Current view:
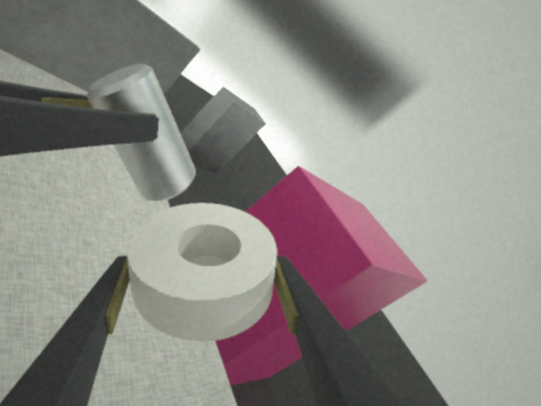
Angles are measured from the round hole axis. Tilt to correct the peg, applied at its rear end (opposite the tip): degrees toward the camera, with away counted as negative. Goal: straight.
-5°
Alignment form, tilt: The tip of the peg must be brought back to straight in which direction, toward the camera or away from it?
The tip must be brought back 5° toward the camera.
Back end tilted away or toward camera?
toward
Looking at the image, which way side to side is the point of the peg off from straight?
Right
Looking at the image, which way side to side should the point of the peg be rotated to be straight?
Left
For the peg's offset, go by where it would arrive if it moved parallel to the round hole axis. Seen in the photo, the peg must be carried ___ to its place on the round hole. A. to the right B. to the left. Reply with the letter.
A
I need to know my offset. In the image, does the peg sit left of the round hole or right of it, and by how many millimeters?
Left of it, 15.5 mm
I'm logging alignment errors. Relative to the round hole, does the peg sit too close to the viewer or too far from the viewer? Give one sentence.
It sits too far from the viewer.
